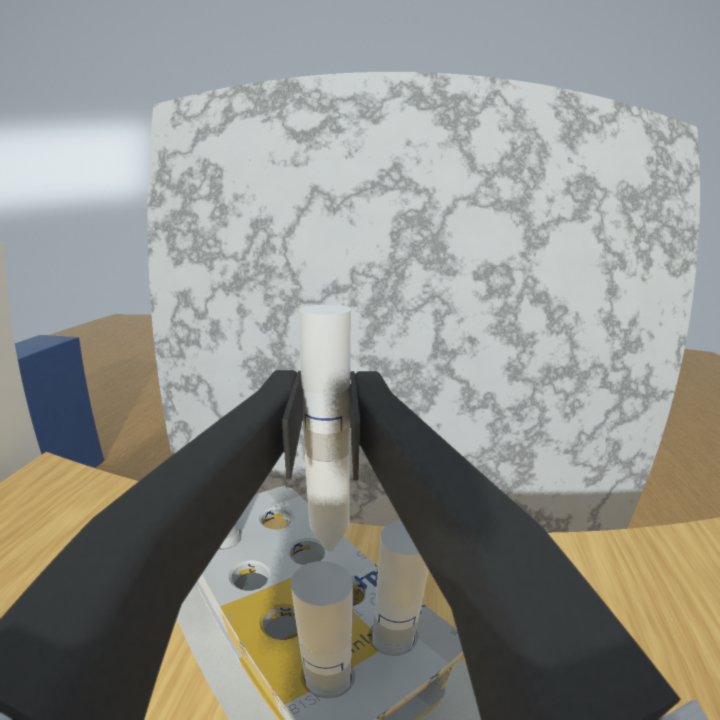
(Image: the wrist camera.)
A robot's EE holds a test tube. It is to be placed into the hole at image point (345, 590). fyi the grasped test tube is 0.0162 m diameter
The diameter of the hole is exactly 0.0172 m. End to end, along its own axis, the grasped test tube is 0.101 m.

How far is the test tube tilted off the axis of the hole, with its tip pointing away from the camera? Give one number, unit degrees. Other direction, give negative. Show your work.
If it were straight, the test tube would be seen about 46° from end-on
It's seen about 44° from end-on
Its upper end leans 46 - 44 = 2° closer to the camera, so its tip points farther from the camera
Answer: 2

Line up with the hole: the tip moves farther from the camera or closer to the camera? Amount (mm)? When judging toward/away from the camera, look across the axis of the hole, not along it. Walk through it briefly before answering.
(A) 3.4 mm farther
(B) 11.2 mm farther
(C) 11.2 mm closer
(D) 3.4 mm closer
Tip at [330, 548], hole at [345, 590]
Gap along the axis ≈ 16.0 mm
Pushed straight in, it lands at [330, 572]
Its miss has a component of 18.2 px farther from the camera
Scale that way ≈ 1.63 px/mm
Offset = 18.2 / 1.63 = 11.2 mm
Answer: C
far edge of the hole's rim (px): [345, 576]
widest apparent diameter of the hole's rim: 40 px
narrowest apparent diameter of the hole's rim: 29 px
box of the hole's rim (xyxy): [325, 576, 365, 605]
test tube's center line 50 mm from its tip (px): [327, 451]
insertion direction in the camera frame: [-0.03, 0.96, 0.29]
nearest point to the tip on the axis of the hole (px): [345, 566]
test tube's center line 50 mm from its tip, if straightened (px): [328, 449]
